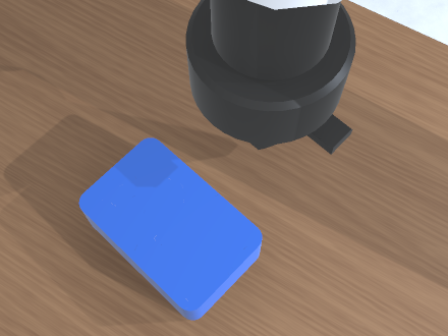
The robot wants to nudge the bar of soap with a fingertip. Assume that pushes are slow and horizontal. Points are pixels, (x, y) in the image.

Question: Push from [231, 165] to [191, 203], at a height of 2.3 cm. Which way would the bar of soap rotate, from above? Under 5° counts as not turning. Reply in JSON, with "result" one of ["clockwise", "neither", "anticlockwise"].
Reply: {"result": "neither"}
